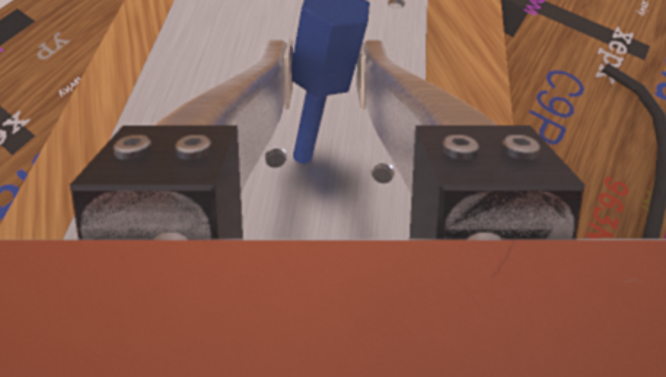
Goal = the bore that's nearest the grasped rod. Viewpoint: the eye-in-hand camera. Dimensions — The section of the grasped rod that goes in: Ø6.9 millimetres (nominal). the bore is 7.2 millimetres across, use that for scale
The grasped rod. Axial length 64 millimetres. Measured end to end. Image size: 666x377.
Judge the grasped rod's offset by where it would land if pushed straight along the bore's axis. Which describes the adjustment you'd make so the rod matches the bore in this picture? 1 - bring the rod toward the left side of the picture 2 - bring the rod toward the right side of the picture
1
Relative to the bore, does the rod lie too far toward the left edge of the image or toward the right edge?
It lies too far toward the right edge.
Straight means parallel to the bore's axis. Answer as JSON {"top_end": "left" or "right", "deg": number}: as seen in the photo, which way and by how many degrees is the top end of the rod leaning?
{"top_end": "right", "deg": 12}
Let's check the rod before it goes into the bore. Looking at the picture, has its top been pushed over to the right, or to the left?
Right
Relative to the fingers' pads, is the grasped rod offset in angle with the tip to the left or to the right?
left
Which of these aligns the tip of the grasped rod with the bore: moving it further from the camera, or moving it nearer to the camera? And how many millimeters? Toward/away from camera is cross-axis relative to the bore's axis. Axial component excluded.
further, 1.9 mm
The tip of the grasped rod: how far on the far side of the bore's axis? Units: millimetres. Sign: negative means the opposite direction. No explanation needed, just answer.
-1.9
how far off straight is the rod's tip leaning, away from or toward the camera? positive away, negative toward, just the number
-13°
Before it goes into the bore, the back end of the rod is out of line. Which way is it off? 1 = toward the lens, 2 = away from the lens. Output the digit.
2
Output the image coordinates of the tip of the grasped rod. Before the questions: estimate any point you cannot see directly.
[302, 157]
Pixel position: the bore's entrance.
[275, 157]
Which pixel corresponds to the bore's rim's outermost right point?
[285, 155]
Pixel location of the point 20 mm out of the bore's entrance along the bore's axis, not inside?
[270, 129]
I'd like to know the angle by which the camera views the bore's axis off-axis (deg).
26°
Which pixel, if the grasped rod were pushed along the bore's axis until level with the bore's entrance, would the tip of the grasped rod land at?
[302, 158]
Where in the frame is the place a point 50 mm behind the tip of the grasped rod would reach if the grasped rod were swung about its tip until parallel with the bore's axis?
[296, 75]
